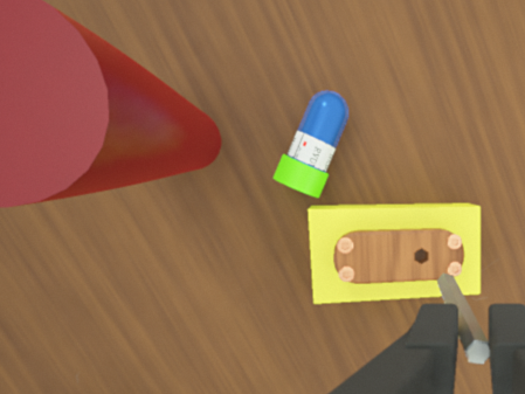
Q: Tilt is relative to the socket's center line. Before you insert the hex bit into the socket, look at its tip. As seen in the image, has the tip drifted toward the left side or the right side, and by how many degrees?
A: The right side, 3.1 degrees
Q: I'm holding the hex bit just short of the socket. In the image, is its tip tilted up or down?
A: Up
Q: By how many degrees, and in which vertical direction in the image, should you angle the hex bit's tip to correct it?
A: 5.9° down
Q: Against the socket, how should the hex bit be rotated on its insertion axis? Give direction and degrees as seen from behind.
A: Clockwise 16.7°
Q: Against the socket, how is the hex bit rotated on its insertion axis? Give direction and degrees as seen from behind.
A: Anticlockwise 16.7°
